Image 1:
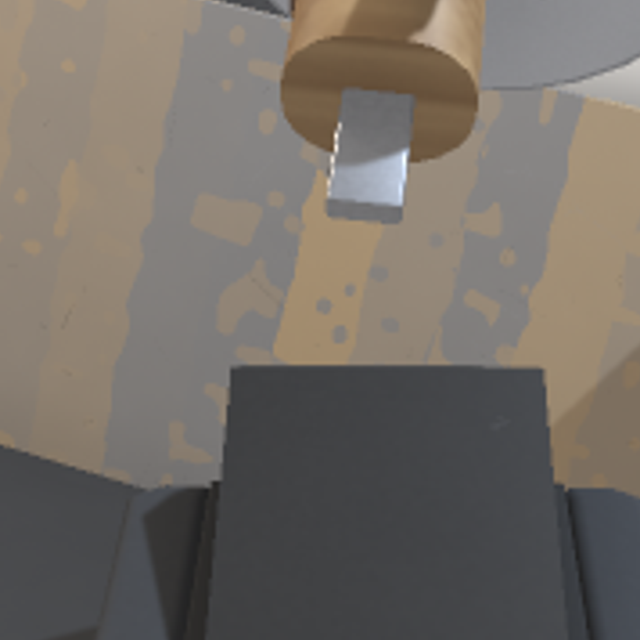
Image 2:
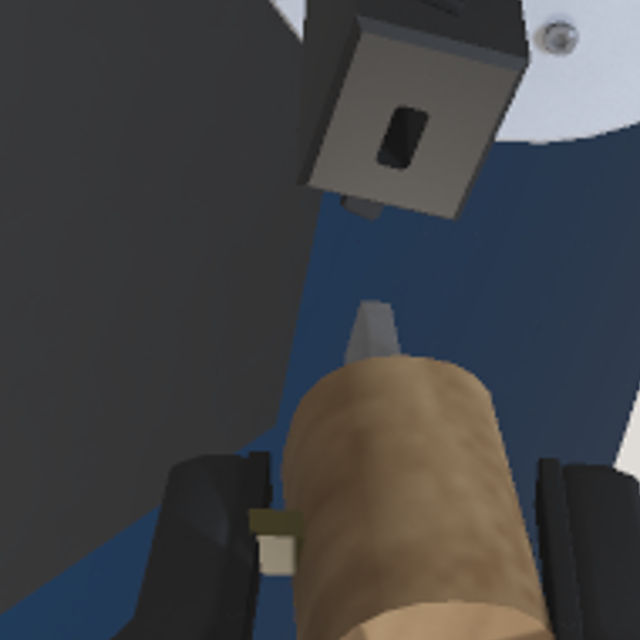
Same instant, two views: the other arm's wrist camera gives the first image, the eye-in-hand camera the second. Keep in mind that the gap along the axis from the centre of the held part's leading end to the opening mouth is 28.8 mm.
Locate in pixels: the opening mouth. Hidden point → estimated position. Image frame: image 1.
(370, 439)
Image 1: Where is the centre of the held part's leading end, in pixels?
(363, 211)
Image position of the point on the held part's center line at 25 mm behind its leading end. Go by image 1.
(388, 25)
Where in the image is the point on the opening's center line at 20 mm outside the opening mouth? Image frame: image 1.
(373, 252)
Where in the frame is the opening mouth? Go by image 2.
(401, 138)
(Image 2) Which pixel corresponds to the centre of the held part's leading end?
(367, 330)
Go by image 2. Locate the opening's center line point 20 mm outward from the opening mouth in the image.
(407, 266)
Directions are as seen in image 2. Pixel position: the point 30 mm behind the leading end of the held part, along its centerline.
(414, 598)
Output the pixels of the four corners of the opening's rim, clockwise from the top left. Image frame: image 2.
(396, 104), (431, 112), (407, 171), (373, 163)
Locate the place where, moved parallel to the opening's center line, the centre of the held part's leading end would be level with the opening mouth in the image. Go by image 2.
(364, 137)
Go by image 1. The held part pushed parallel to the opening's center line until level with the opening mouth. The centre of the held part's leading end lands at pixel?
(359, 468)
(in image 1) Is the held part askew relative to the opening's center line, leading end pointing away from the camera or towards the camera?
Away
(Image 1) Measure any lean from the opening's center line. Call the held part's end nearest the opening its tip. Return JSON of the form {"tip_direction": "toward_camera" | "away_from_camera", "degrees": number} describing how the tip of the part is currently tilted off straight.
{"tip_direction": "away_from_camera", "degrees": 5.0}
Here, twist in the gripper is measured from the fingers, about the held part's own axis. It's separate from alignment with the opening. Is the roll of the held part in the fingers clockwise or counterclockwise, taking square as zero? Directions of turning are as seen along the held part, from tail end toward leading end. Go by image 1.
Clockwise
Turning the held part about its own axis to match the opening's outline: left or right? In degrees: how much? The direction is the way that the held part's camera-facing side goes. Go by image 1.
Left, 3.5°
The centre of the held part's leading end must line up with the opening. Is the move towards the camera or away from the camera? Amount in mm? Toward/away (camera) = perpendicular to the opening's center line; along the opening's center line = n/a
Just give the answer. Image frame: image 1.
Towards, 3.8 mm
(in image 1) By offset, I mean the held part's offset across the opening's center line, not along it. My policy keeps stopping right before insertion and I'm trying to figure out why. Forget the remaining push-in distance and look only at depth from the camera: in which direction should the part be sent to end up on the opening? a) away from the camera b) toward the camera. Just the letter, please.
b
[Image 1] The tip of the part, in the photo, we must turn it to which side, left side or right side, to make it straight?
right
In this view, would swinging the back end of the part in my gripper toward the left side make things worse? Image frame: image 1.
No
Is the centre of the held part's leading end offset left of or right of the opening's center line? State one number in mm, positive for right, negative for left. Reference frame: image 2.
-3.9
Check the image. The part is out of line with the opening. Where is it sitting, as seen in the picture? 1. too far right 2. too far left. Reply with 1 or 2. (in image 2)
2
